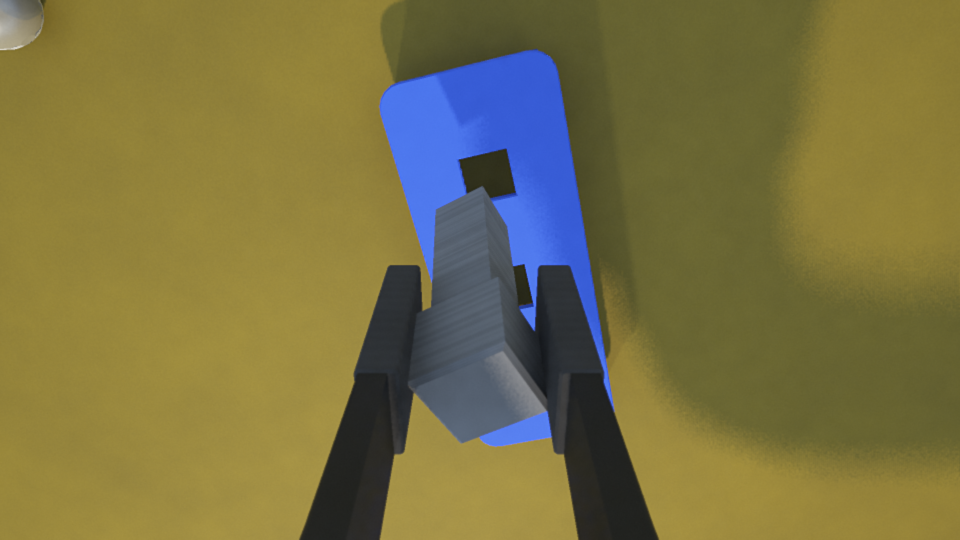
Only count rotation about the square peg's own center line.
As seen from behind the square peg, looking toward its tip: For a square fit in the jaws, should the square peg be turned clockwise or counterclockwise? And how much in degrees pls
29 deg clockwise

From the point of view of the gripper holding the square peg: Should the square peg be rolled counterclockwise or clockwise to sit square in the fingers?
Clockwise

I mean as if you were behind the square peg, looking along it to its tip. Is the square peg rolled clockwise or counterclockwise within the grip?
Counterclockwise
